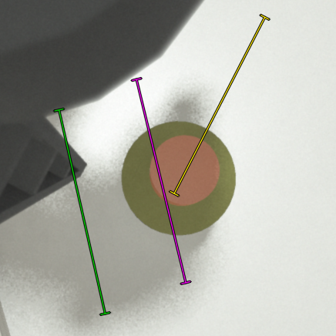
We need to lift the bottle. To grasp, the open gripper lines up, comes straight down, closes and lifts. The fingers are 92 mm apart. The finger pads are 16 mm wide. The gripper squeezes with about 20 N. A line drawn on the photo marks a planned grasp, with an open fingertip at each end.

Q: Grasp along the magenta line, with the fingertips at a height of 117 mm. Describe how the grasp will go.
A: It's held firmly, and lifts cleanly.
